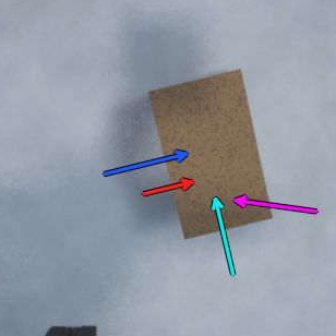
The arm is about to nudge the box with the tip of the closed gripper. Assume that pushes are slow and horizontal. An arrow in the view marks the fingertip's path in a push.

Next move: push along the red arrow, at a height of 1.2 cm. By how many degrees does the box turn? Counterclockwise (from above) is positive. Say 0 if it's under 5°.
28
